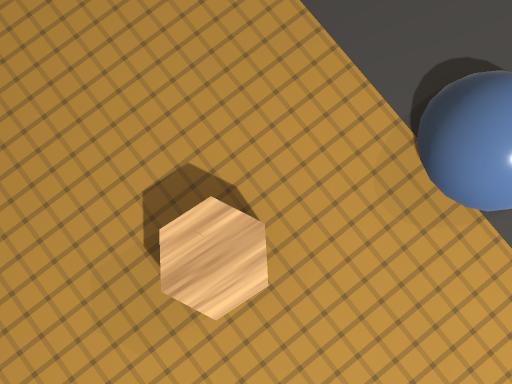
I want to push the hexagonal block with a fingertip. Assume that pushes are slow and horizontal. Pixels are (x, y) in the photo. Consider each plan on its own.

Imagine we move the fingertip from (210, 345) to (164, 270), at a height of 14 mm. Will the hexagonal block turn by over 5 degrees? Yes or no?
Yes

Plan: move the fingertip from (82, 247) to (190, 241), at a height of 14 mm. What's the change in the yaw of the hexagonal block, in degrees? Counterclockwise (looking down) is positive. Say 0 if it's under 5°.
-17

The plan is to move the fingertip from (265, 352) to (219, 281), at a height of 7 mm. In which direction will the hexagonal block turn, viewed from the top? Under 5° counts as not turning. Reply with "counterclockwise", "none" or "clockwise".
clockwise

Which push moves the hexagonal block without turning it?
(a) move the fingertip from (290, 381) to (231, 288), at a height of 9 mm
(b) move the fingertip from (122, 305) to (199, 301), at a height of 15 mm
(a)
